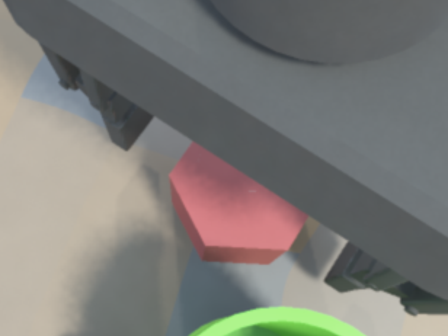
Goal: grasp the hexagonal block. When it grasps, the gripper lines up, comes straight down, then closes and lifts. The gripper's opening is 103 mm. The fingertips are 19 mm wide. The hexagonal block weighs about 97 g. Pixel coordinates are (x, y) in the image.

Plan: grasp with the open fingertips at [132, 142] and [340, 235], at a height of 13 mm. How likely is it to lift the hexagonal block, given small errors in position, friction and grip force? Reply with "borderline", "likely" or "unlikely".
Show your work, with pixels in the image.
Way in: clear.
The fingers overlap it by 30 mm from their tips.
Width at the pads: 55 mm
Once gripped, the pads press on it head-on.
Weight: about 97 g
Center of mass: [242, 194], 4 mm horizontally from the middle of where it's gripped
The pads can hold that.
Answer: likely
